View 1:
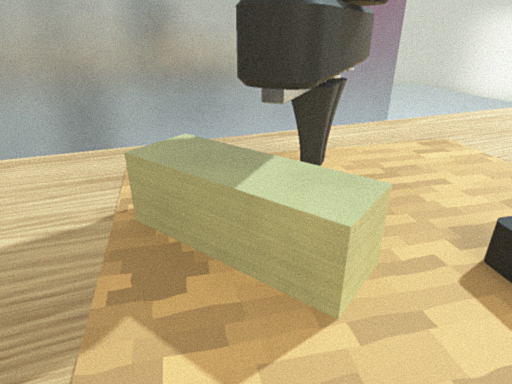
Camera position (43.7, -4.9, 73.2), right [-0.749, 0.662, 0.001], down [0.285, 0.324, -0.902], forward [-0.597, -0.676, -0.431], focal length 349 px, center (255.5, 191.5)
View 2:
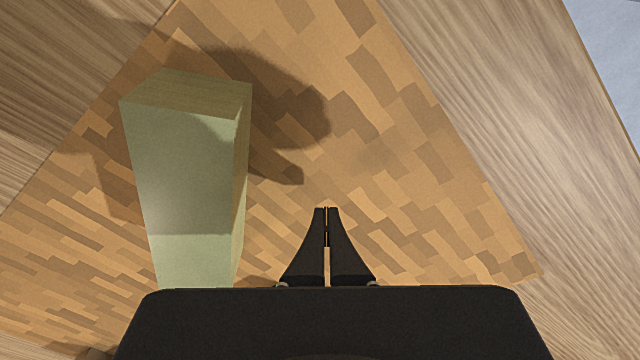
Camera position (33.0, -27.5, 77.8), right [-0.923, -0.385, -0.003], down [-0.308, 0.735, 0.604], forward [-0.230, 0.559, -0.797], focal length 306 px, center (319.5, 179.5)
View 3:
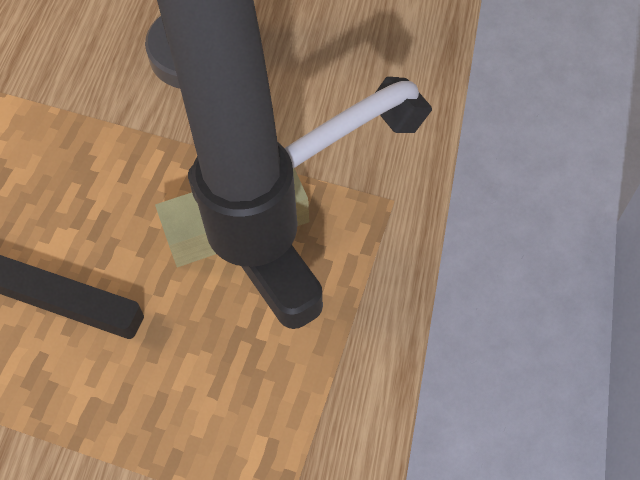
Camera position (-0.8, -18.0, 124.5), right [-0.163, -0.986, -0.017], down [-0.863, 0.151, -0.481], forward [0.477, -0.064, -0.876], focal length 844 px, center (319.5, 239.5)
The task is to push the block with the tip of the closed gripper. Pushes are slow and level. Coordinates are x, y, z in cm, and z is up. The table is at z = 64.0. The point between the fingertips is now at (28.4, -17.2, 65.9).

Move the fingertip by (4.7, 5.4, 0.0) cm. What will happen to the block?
It slides, and turns clockwise by about 20° (seen from above).

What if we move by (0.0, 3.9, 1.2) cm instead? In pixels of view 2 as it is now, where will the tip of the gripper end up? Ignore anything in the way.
(299, 274)
